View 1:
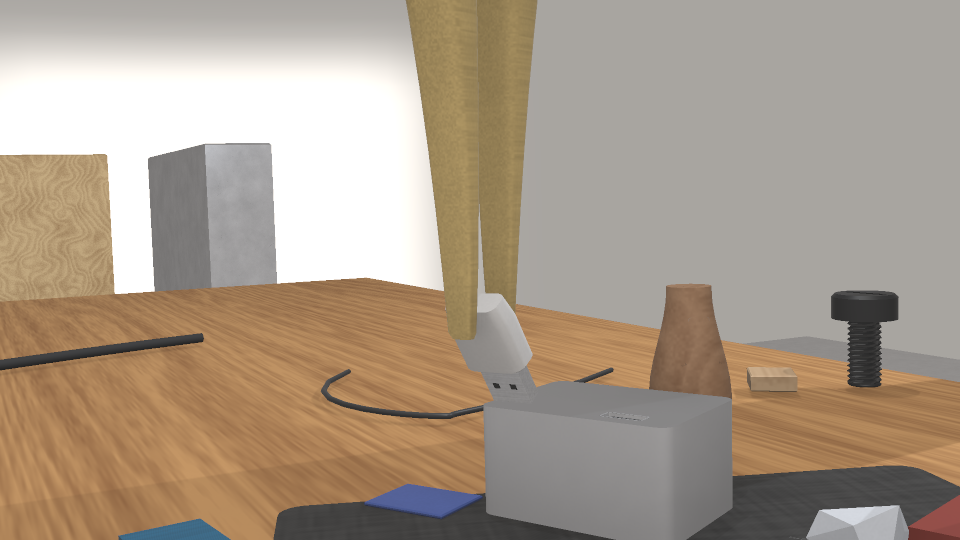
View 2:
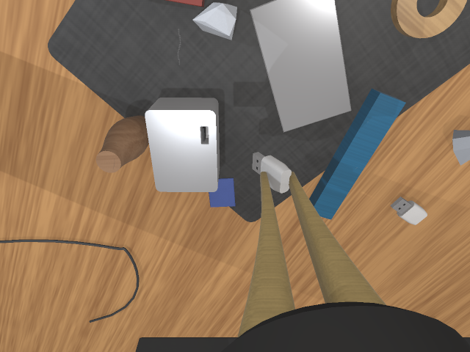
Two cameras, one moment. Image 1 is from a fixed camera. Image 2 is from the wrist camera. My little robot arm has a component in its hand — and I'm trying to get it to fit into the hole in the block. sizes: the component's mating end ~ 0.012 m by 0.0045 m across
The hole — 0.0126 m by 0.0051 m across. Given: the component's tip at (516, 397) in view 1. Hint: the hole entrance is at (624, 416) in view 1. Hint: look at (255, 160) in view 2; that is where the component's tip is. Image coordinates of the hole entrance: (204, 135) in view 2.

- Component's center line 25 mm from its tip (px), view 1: (482, 322)
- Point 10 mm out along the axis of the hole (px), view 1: (623, 381)
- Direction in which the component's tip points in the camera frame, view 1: [0.35, 0.81, 0.47]
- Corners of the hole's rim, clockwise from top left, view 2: (200, 126), (208, 126), (208, 144), (201, 144)
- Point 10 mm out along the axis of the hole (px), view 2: (203, 141)
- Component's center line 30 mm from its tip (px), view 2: (284, 180)
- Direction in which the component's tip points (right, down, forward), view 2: [-0.53, -0.44, 0.73]
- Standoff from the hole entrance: 10.4 mm
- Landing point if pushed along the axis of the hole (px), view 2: (254, 153)
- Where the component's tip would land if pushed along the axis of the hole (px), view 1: (517, 436)
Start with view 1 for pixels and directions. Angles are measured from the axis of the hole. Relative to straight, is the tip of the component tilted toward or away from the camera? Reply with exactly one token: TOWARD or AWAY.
AWAY
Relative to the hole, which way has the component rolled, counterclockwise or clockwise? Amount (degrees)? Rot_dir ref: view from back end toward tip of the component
0°
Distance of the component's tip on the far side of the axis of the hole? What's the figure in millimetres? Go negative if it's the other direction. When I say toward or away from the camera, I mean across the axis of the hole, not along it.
-22.3
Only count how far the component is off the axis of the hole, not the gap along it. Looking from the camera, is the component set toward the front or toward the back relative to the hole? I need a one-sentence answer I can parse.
It is set toward the front.
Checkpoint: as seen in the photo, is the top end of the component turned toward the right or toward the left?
left
